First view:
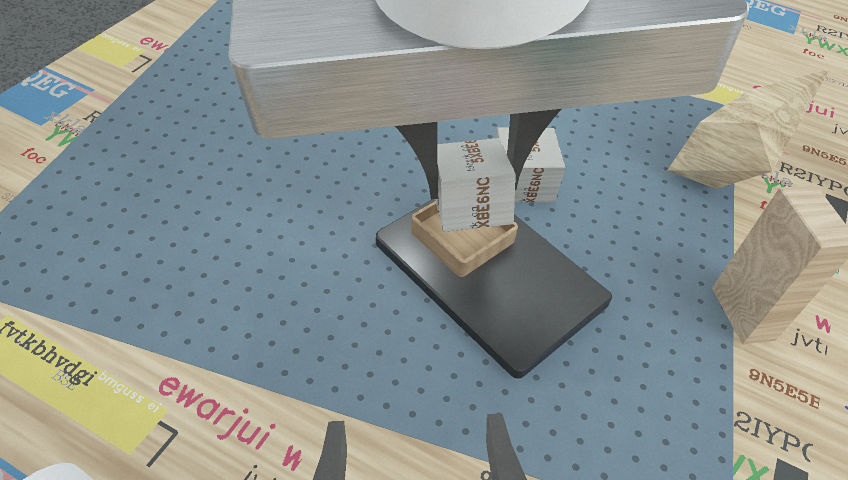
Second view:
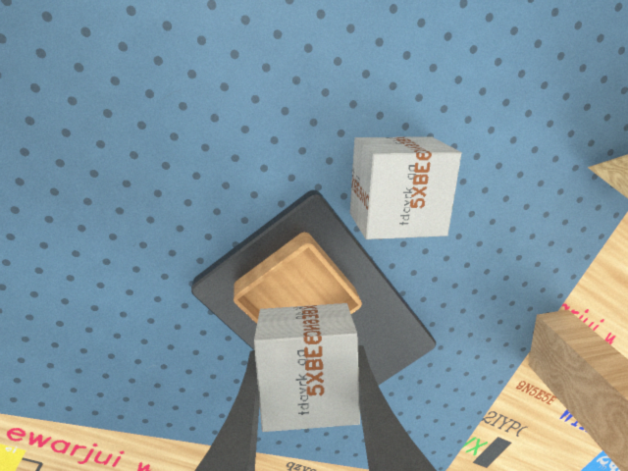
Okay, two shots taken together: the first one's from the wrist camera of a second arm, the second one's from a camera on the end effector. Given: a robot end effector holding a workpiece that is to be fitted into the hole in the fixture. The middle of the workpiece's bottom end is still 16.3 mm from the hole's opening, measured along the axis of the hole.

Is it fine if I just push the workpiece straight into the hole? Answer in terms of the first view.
No. Tilt the workpiece's rear end 9° right and 11° closer to the camera, pivoting on its leading end. Twist it 35° counterclockwise, as seen from its rear end. Move the workpiece 2.1 mm left and 7.2 mm farther from the camera. Then push it straight in.
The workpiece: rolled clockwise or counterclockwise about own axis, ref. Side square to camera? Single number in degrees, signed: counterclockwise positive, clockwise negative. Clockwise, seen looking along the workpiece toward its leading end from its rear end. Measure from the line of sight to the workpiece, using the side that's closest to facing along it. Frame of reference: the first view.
10
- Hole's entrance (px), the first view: (465, 220)
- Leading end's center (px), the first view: (472, 208)
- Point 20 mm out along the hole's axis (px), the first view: (470, 190)
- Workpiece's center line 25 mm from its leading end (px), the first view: (471, 159)
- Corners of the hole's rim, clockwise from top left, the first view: (414, 216), (466, 185), (515, 225), (463, 260)
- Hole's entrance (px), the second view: (299, 302)
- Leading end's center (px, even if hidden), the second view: (306, 345)
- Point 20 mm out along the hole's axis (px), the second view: (306, 334)
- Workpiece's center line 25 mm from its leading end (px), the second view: (308, 383)
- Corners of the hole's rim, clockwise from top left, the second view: (237, 299), (308, 247), (358, 305), (291, 352)
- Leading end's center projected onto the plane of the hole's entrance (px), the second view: (300, 318)
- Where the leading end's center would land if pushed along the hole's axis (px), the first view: (467, 233)
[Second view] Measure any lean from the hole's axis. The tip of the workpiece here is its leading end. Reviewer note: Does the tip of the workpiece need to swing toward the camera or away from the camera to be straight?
The tip needs to swing 14° toward the camera.
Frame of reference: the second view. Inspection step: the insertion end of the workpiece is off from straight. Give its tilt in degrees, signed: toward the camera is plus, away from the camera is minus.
-14°
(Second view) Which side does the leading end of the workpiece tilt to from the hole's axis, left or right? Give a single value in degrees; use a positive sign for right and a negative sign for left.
4
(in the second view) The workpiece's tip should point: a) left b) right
a
